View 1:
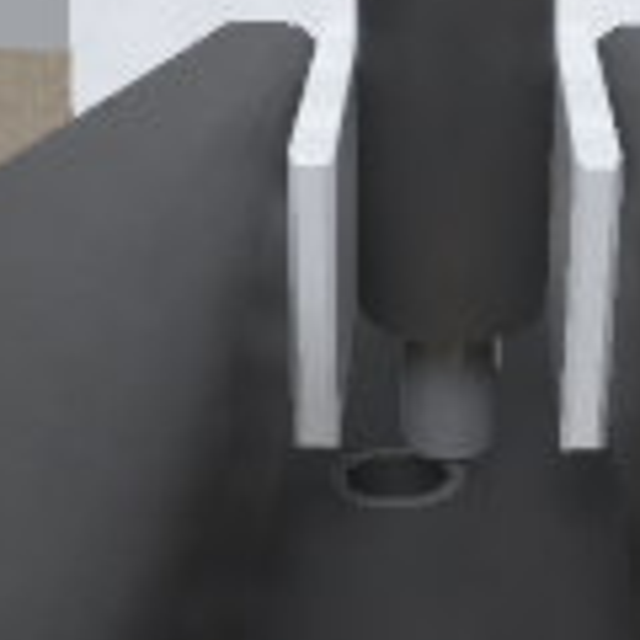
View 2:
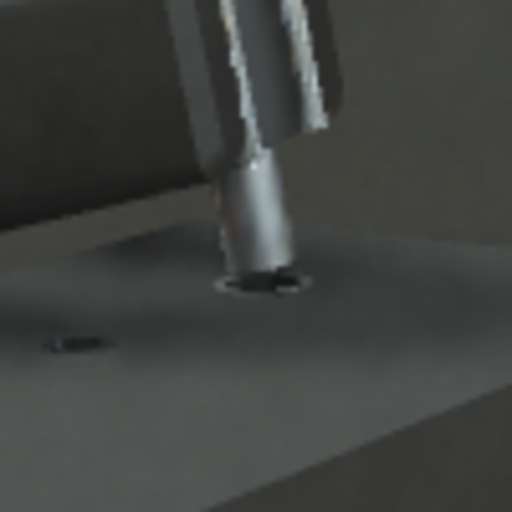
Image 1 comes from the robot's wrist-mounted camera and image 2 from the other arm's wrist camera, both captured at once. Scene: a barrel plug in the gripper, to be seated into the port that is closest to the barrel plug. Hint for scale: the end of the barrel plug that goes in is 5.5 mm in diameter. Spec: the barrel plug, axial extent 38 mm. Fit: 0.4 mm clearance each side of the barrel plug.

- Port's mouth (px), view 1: x=397, y=477
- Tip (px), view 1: x=448, y=445
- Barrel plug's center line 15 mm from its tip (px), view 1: x=453, y=239
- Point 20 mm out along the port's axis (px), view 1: x=390, y=177
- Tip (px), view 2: x=264, y=274
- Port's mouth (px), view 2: x=263, y=283
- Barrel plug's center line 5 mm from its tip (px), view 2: x=252, y=213
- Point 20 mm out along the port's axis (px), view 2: x=251, y=38
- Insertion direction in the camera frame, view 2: [0.02, 0.97, 0.24]
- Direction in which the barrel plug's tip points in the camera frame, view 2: [0.17, 0.96, 0.22]
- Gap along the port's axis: 2 mm
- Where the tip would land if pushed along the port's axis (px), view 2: x=265, y=292
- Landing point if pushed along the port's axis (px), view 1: x=449, y=465
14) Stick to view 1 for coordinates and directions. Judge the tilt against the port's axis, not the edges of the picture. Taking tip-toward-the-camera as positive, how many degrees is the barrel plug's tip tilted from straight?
-8.7 degrees
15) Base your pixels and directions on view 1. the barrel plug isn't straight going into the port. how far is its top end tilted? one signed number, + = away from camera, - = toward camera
-8.7°
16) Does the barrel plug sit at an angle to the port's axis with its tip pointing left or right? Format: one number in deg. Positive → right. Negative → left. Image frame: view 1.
-1.5
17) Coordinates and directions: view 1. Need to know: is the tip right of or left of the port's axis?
Right
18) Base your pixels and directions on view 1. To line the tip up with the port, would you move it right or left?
Left
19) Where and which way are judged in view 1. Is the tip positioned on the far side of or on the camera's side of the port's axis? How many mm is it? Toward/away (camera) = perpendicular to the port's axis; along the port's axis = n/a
1 mm to the far side
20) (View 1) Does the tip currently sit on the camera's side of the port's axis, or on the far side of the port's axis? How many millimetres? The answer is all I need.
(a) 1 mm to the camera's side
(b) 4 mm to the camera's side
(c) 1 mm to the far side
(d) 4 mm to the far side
c
